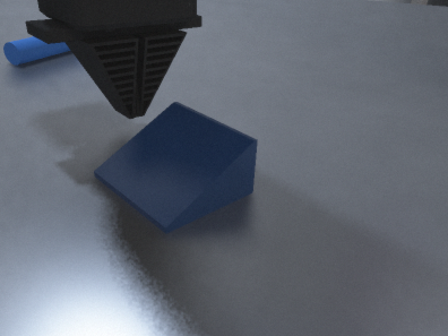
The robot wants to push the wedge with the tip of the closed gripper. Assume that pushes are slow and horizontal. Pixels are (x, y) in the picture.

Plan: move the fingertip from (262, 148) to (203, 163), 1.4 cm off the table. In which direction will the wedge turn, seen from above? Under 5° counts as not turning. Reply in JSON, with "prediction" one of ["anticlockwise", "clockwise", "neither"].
{"prediction": "clockwise"}

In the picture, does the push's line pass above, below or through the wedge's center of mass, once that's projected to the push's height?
Below it

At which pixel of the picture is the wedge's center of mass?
(183, 163)

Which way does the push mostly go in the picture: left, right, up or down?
left
